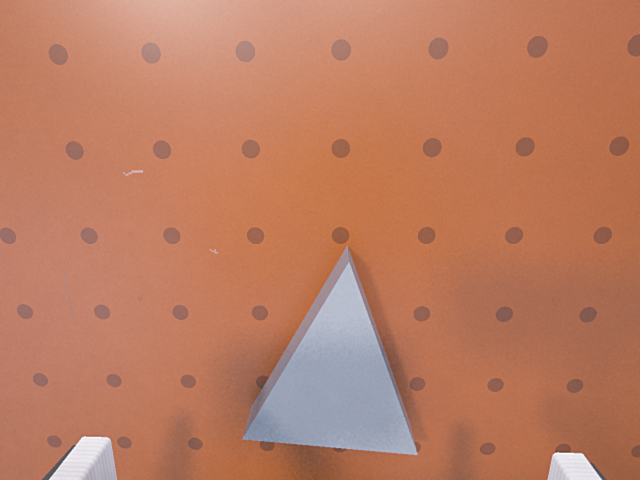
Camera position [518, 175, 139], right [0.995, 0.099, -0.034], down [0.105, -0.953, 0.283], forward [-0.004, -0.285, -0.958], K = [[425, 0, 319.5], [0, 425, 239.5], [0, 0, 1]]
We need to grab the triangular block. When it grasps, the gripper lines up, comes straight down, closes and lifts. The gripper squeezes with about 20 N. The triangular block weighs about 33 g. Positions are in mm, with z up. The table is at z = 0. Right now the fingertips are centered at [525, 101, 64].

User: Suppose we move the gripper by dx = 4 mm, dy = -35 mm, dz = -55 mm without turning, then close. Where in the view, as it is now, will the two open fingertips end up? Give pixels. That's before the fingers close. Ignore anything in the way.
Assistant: [202, 420] and [461, 429]

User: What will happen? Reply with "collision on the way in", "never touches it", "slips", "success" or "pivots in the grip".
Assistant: success
